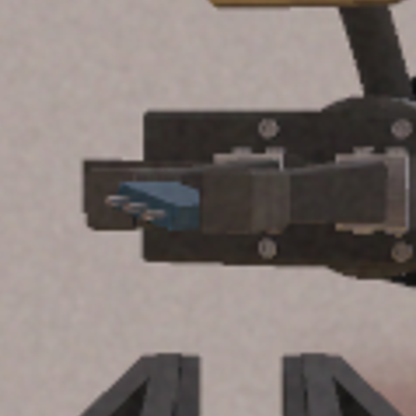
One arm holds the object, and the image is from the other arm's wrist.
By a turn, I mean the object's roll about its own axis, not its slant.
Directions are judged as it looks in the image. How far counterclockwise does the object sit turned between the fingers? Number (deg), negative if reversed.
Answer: -20
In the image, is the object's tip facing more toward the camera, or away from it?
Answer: Toward
